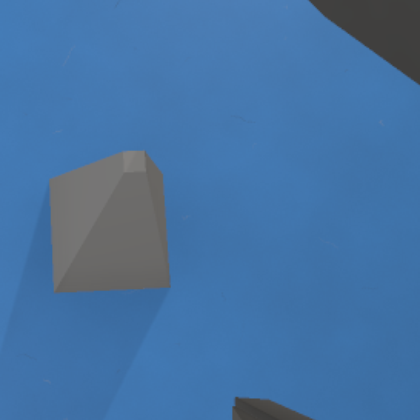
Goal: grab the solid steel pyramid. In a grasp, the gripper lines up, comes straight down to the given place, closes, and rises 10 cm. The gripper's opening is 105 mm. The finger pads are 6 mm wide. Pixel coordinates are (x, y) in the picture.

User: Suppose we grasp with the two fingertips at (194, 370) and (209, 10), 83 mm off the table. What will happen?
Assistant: The fingers miss it, and close on air.
